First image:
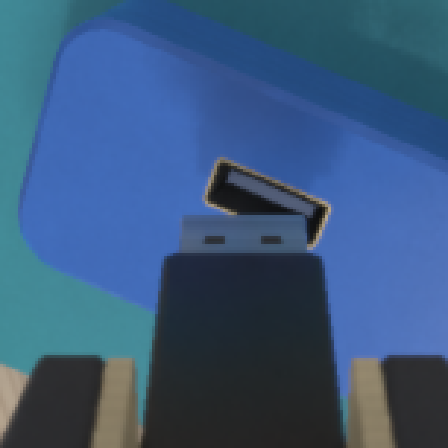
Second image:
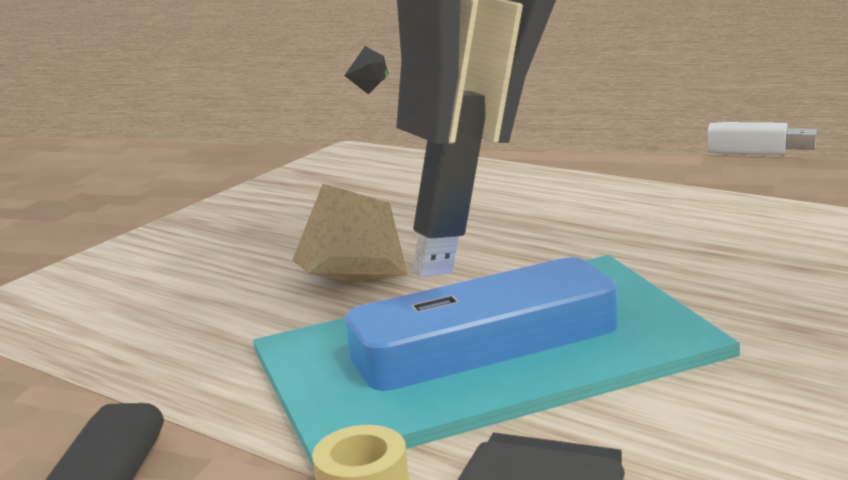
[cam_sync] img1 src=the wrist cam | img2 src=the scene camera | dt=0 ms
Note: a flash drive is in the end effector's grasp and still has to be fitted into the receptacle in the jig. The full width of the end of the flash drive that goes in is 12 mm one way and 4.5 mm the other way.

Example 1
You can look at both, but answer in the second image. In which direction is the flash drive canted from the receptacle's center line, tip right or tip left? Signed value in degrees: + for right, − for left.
-14
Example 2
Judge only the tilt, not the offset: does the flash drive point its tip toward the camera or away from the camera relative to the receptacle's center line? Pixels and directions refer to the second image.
Toward
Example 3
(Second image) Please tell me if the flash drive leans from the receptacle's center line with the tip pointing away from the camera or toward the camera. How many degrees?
Toward, 5°
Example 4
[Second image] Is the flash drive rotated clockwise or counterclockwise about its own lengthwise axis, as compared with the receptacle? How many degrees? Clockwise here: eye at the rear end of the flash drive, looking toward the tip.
Counterclockwise, 19°
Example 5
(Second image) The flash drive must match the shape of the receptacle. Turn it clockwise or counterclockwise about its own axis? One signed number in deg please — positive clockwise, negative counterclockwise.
19
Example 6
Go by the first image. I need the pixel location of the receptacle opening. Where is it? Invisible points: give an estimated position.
(266, 203)
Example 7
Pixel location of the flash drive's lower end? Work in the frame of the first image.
(243, 236)
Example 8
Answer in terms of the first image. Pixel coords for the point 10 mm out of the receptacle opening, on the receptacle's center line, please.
(242, 234)
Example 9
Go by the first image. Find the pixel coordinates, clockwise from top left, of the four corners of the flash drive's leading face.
(180, 214), (305, 214), (303, 257), (182, 257)
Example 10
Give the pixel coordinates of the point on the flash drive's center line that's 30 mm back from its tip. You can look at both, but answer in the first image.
(243, 397)
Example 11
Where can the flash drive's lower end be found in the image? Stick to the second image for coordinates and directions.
(432, 272)
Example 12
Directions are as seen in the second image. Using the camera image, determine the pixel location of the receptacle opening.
(435, 303)
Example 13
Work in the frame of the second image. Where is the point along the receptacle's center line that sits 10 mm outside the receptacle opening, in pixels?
(432, 272)
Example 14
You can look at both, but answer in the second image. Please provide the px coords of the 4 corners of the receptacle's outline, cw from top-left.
(412, 305), (451, 295), (457, 302), (418, 311)
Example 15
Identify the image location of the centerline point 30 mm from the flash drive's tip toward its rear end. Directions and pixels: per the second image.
(449, 172)
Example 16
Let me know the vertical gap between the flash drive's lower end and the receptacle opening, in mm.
10.0 mm
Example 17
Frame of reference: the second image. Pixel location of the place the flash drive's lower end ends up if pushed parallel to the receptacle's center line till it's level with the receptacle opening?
(435, 303)
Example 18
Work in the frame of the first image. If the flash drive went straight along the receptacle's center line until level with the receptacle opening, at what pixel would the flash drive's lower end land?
(266, 204)
